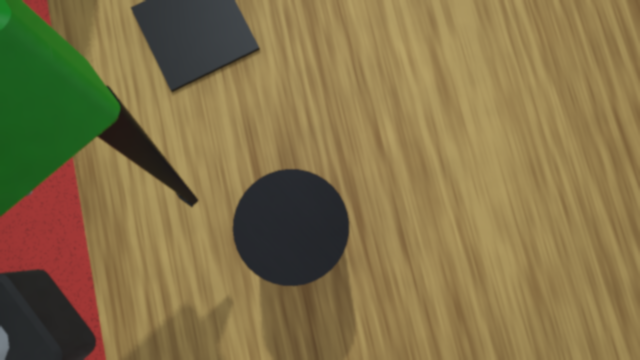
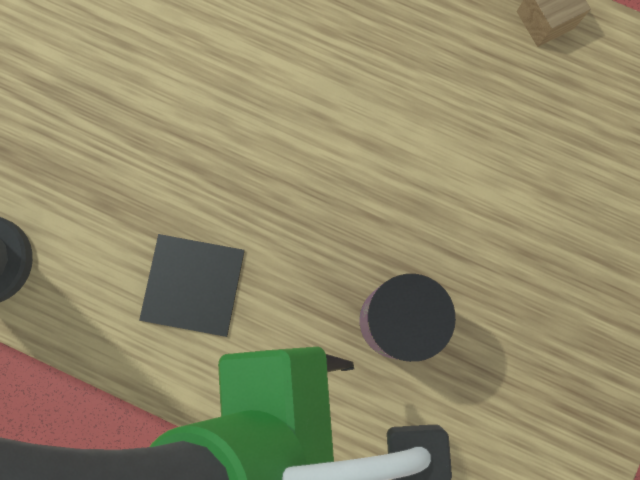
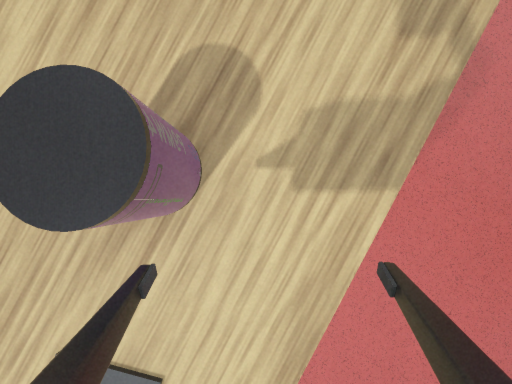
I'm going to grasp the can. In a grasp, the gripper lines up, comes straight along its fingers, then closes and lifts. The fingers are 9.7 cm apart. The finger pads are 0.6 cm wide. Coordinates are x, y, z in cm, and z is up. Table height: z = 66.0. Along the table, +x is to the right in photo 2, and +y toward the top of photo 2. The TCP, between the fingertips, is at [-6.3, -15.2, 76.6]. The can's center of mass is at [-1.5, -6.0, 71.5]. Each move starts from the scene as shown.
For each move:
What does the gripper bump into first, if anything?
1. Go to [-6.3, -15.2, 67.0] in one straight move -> Nothing
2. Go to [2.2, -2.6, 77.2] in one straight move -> The can
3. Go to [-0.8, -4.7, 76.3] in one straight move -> The can
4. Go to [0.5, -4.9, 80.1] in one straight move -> Nothing
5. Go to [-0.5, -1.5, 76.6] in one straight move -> The can
